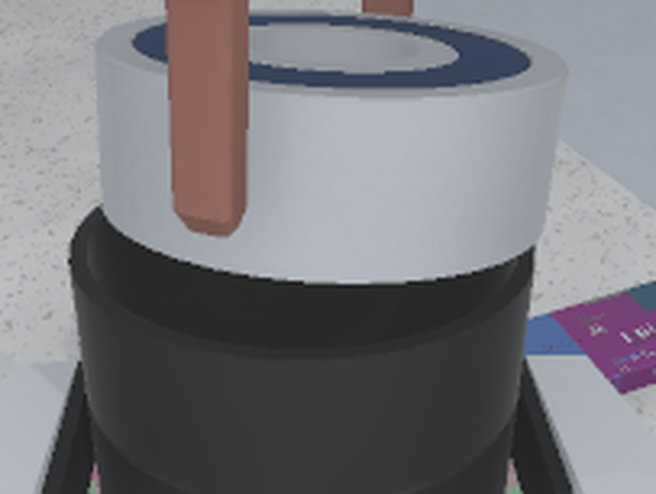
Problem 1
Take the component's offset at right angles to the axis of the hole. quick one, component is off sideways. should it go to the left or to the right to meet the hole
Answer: to the left
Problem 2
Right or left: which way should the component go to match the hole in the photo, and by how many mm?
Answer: Left, 2 mm
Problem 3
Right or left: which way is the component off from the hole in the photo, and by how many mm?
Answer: Right, 2 mm
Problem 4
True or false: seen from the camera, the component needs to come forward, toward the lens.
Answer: False
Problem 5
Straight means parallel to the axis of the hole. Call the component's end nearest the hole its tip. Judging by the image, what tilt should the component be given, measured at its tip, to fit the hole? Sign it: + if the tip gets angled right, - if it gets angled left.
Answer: 2.6°
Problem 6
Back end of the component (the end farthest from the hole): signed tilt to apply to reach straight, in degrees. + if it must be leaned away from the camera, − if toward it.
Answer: -6.2°
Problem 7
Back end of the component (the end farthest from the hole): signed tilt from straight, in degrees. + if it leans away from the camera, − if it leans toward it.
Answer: 6.2°
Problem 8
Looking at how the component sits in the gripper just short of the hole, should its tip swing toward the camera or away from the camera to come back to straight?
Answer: Its tip should swing 6.2° away from the camera.
